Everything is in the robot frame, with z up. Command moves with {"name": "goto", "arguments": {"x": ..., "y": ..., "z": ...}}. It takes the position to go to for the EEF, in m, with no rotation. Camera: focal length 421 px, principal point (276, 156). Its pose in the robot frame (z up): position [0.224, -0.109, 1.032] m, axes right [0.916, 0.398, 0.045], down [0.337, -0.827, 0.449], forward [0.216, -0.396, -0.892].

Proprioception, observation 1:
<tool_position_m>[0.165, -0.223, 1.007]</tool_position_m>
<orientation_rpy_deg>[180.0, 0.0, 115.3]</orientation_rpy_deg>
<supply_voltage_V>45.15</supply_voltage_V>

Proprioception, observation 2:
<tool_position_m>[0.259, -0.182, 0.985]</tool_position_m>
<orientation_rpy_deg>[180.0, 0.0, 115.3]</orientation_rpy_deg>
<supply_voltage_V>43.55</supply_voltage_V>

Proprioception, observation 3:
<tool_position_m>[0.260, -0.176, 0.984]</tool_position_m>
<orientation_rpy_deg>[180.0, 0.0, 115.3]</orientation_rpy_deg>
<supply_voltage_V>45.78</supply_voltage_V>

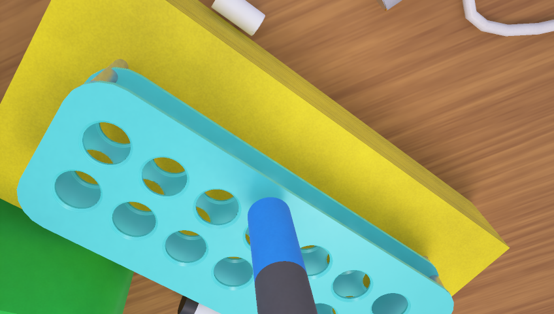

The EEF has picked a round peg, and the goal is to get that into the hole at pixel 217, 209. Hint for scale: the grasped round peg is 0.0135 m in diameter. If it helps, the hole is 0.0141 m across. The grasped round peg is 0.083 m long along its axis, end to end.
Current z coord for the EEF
0.984 m

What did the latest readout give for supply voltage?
45.78 V

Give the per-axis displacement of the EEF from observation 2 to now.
[0.001, 0.006, -0.001]

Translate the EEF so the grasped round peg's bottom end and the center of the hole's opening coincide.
{"name": "goto", "arguments": {"x": 0.245, "y": -0.184, "z": 0.979}}

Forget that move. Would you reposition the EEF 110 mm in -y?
{"name": "goto", "arguments": {"x": 0.260, "y": -0.286, "z": 0.984}}
